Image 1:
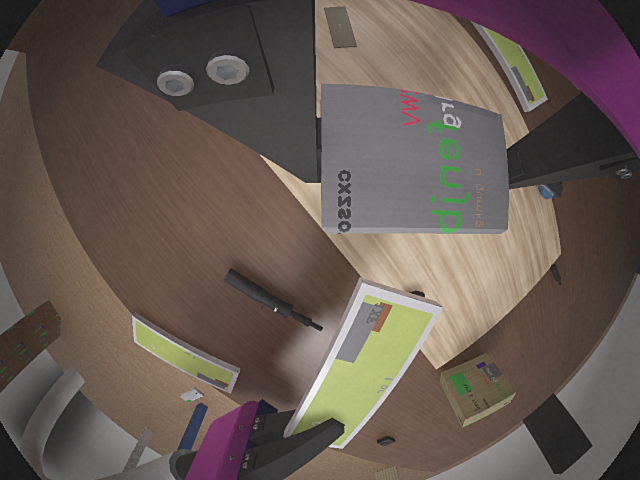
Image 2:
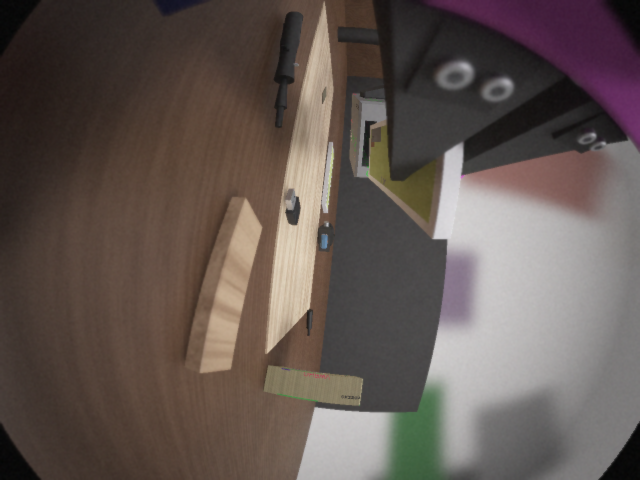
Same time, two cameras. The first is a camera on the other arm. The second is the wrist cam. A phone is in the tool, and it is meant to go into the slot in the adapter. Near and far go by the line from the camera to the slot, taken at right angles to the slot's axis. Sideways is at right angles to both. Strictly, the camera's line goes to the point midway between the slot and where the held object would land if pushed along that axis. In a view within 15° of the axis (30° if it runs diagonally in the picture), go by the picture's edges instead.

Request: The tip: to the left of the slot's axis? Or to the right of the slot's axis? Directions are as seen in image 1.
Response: Left
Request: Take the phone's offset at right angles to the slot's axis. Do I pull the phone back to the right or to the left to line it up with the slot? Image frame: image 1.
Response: right
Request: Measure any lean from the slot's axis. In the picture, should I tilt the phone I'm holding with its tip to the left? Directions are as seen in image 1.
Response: Yes
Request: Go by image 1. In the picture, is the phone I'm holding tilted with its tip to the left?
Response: No
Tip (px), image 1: (404, 293)
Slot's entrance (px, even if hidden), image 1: (418, 229)
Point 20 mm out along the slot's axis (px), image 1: (416, 272)
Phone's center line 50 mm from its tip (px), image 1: (362, 370)
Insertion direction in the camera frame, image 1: [-0.01, -0.99, -0.14]
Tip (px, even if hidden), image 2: (373, 152)
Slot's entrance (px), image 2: (368, 144)
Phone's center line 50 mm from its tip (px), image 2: (387, 155)
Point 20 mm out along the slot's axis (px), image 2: (372, 152)
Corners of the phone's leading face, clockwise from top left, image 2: (370, 126), (377, 126), (376, 177), (368, 177)
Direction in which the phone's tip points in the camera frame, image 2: [0.03, -0.41, 0.91]
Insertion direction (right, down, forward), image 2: [0.01, -0.70, 0.72]
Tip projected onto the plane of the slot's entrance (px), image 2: (367, 140)
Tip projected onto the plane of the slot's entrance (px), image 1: (408, 229)
